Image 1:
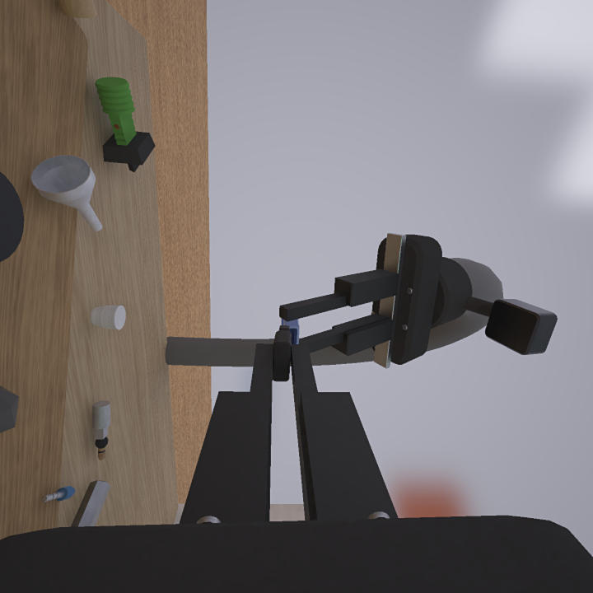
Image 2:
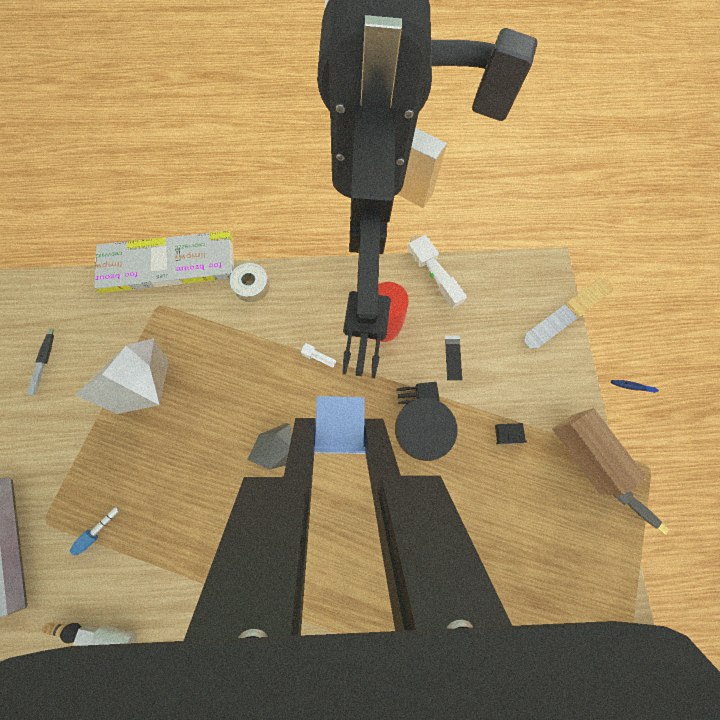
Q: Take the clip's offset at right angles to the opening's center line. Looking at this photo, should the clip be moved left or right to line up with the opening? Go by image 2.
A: It should be moved left.
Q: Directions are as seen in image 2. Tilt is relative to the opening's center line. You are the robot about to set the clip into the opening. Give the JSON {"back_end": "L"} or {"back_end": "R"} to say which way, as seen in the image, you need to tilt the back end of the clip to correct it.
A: {"back_end": "L"}
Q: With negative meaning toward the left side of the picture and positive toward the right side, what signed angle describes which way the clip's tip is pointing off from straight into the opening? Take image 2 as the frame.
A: -7°
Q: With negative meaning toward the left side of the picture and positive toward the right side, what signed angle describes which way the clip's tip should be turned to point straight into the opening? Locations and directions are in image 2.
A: +7°
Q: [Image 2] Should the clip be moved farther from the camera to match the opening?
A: No
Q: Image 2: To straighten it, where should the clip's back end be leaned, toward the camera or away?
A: It should be leaned toward the camera.
